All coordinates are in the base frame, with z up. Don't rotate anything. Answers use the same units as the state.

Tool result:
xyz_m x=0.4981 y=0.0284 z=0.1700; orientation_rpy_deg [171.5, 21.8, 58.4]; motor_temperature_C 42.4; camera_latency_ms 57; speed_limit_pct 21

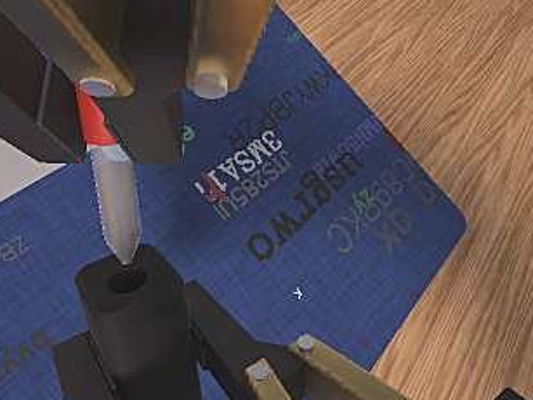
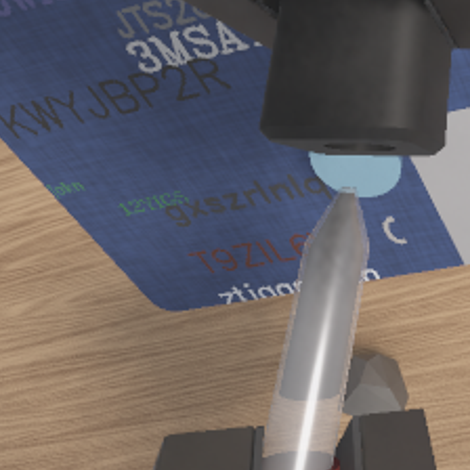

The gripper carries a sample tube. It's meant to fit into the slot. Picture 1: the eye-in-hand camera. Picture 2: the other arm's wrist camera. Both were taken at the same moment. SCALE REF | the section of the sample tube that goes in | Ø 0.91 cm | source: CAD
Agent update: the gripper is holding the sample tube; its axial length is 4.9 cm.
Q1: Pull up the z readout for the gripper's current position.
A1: 0.1700 m

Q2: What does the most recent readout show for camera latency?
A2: 57 ms
